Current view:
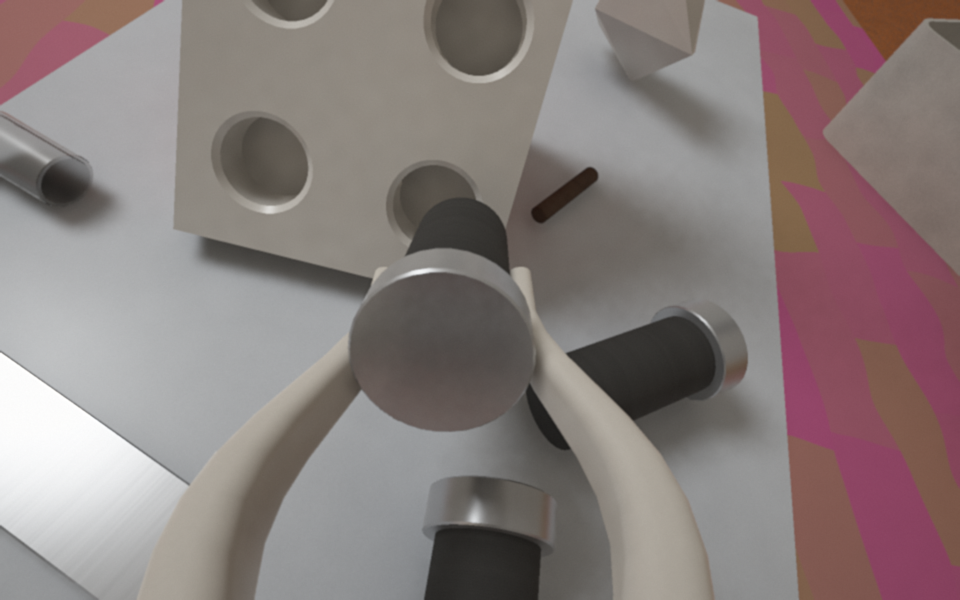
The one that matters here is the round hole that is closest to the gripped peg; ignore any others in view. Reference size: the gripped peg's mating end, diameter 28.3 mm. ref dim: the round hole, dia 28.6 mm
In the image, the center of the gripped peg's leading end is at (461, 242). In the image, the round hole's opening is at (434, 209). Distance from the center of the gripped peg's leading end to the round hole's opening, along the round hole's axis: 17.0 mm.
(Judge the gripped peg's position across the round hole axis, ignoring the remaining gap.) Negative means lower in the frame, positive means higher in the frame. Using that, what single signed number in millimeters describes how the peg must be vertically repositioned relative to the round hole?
+6.3 mm
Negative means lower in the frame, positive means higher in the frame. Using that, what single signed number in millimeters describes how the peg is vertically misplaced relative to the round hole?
-6.3 mm
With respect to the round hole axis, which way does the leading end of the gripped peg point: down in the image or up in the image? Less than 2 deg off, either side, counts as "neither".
neither
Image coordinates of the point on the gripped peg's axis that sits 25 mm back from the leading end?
(456, 271)
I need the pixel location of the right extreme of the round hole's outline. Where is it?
(477, 209)
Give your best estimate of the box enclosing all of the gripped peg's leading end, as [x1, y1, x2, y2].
[416, 197, 507, 284]
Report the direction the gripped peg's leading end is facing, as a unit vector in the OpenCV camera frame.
[0.02, -0.41, 0.91]
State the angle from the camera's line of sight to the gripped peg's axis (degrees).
18
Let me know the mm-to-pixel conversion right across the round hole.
3.0
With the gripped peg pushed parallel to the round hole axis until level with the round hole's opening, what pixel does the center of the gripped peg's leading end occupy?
(463, 227)
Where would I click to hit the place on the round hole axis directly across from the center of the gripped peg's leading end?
(430, 222)
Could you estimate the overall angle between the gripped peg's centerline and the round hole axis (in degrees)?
2
